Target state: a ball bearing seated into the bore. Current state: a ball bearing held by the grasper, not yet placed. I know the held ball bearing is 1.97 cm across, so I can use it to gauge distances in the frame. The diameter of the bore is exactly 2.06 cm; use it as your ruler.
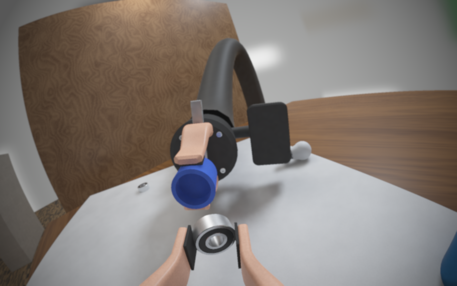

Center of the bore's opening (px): [192, 190]
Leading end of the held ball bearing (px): [211, 229]
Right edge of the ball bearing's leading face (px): [229, 229]
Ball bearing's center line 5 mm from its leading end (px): [214, 236]
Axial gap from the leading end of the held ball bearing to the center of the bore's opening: 22 mm
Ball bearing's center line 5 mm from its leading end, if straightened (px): [210, 236]
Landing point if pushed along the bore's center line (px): [213, 206]
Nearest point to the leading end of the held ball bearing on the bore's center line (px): [186, 211]

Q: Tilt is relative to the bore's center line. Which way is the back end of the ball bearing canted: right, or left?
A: It's canted right.

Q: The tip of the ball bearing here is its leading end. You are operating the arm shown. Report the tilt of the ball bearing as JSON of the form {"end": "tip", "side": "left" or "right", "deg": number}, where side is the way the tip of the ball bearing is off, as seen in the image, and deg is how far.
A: {"end": "tip", "side": "left", "deg": 19}

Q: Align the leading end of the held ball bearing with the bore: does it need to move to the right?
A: No

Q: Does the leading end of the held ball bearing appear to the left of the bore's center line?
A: No

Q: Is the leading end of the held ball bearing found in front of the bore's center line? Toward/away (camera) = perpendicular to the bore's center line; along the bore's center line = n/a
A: No
